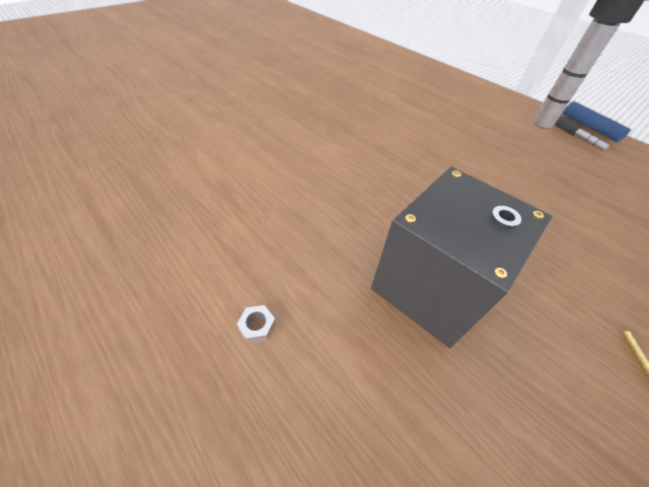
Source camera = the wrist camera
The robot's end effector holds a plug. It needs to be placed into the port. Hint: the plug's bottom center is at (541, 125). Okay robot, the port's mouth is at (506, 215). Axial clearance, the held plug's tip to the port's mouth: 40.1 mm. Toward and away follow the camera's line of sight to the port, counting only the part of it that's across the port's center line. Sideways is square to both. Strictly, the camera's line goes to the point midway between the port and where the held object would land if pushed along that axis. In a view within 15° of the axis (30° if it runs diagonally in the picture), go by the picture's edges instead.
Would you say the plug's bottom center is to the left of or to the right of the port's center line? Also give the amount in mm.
8.0 mm left
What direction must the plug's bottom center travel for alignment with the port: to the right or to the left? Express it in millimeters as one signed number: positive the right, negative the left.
8.0
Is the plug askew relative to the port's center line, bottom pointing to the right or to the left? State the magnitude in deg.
1 deg right
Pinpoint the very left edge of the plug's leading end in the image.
(534, 122)
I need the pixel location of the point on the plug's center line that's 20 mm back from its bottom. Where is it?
(582, 59)
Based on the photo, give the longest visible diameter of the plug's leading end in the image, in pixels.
15
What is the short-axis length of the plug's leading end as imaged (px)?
6
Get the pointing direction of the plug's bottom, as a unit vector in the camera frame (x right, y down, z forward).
[-0.02, 0.62, 0.78]
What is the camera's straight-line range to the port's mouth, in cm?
15.4 cm
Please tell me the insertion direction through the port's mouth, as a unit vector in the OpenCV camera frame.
[-0.04, 0.63, 0.78]
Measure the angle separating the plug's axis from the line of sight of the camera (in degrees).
66
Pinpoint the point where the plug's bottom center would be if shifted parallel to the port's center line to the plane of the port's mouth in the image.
(486, 210)
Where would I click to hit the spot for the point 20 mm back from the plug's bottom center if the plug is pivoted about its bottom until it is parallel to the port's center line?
(583, 59)
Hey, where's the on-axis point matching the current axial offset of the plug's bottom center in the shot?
(569, 130)
